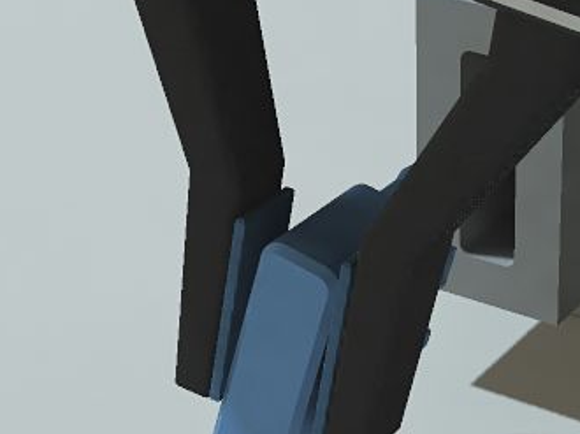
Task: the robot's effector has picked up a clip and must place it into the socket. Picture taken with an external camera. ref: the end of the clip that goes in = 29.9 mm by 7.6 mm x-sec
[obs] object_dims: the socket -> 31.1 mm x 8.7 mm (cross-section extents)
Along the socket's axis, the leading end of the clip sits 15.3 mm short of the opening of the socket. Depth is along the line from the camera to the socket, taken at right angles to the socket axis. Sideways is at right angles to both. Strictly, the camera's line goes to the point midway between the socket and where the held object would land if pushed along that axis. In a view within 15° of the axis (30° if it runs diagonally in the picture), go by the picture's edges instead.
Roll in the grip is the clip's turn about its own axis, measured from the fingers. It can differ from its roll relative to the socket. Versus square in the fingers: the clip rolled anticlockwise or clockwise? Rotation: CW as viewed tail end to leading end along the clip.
Clockwise
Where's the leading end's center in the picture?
(428, 252)
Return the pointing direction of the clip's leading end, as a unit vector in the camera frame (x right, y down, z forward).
[0.45, -0.33, 0.83]
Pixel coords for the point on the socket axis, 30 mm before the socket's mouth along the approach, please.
(365, 254)
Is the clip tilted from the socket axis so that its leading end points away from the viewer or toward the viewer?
Away
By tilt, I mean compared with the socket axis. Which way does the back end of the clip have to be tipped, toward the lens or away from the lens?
Away from the lens
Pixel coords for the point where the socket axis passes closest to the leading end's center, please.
(428, 206)
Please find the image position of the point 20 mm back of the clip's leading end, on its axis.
(352, 312)
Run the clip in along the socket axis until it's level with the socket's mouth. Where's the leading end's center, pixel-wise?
(487, 204)
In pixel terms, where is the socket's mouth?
(487, 160)
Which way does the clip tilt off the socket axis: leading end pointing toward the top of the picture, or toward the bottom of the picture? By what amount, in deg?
0.2° down
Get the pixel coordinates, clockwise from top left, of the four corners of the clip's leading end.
(430, 153), (480, 179), (426, 347), (378, 320)
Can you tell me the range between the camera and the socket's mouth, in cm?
28.6 cm
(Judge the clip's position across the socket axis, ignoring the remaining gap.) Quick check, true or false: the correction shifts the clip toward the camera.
True
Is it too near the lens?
No
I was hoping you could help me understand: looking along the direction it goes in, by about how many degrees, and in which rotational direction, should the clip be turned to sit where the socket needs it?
14.7° counterclockwise
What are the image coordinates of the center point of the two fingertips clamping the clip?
(287, 403)
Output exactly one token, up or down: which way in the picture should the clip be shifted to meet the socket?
up
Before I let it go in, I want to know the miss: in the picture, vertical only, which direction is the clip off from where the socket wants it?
Down
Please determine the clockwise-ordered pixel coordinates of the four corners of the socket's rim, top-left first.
(460, 48), (517, 62), (514, 269), (459, 252)
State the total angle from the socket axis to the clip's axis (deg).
5.8
